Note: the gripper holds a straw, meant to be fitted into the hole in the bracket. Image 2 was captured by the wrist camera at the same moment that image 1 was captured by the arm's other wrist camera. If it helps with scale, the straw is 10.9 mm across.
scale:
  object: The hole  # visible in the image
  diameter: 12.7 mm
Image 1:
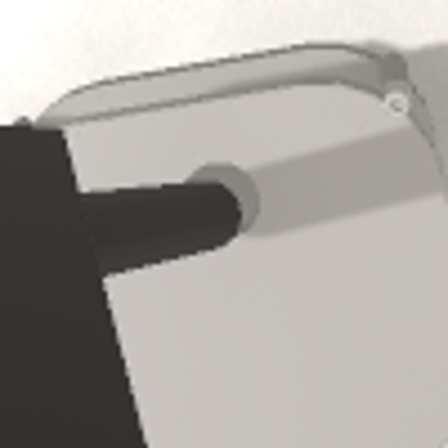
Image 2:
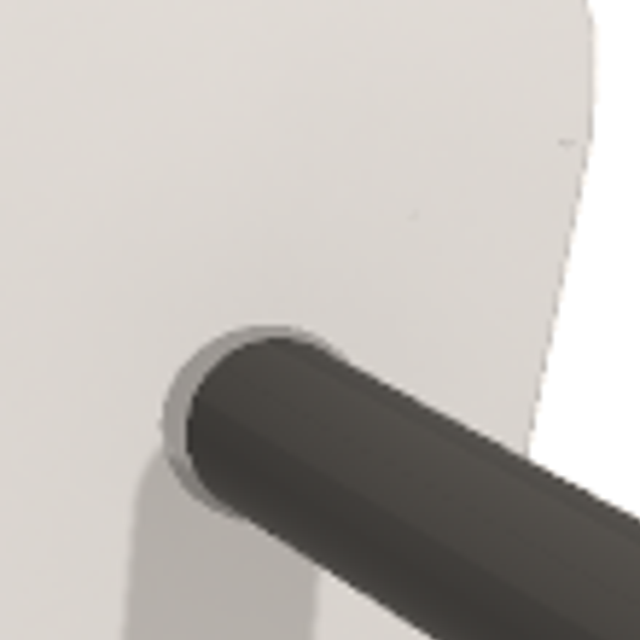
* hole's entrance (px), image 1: (220, 201)
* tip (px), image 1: (207, 215)
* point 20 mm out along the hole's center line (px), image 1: (210, 237)
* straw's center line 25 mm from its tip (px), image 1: (162, 223)
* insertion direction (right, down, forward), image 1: [0.18, -0.21, 0.96]
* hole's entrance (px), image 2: (267, 424)
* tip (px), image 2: (273, 427)
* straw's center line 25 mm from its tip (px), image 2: (436, 522)
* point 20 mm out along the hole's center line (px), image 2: (296, 534)
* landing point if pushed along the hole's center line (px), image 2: (265, 397)
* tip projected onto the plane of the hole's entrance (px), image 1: (210, 205)

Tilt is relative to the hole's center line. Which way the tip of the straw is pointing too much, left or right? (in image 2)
It points too much to the left.

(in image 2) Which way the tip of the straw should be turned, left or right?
It should be turned to the right.

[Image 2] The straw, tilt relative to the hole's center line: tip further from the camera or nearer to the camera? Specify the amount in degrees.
1.1° further

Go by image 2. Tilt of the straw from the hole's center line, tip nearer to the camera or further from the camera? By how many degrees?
1.1° further

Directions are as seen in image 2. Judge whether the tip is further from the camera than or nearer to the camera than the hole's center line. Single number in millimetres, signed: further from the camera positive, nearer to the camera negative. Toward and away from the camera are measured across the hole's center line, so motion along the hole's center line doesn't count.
-1.7

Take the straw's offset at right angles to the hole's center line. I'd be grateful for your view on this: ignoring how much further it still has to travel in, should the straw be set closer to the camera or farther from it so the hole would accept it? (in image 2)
farther
